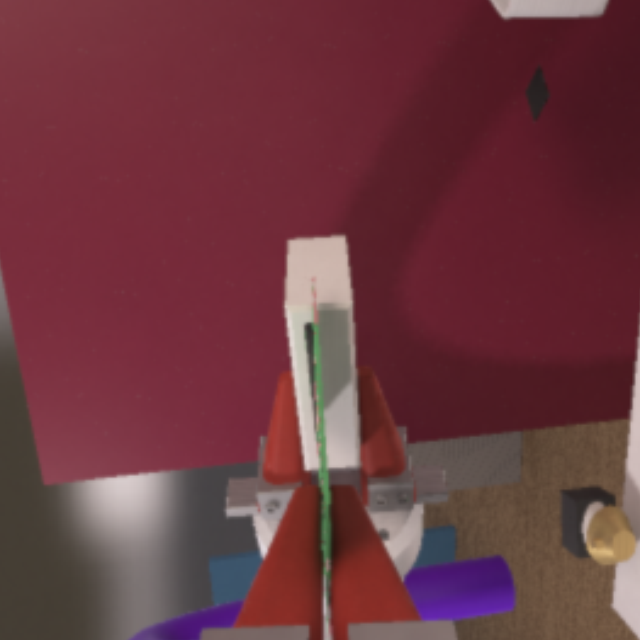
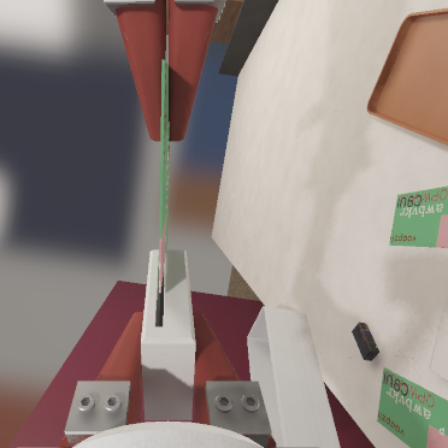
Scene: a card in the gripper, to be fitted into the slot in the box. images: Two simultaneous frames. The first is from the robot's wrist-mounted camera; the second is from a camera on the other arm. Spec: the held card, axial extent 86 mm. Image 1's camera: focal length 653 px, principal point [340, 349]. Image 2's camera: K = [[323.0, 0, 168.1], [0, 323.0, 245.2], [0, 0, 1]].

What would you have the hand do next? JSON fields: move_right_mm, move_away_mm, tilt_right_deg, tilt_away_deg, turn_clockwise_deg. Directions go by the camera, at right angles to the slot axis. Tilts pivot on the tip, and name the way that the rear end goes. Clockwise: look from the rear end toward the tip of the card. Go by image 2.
{"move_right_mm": -1.5, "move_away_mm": -16.9, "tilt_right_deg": -1, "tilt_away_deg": -2, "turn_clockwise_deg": -3}
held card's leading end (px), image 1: [315, 355]
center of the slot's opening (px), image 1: [316, 395]
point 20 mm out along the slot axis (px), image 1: [316, 438]
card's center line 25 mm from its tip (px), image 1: [318, 406]
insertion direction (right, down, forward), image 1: [-0.04, -0.58, 0.81]
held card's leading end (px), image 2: [163, 262]
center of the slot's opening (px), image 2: [160, 284]
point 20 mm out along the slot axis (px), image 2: [160, 245]
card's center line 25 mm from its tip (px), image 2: [164, 215]
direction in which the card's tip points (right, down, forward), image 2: [-0.02, 0.90, 0.43]
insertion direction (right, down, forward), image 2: [0.00, 0.89, 0.46]
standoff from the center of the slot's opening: 1.2 mm
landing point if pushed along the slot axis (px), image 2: [163, 264]
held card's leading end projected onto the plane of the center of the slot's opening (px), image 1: [315, 353]
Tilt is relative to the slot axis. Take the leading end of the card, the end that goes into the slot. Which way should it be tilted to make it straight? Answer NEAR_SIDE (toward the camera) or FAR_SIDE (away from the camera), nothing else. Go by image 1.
NEAR_SIDE
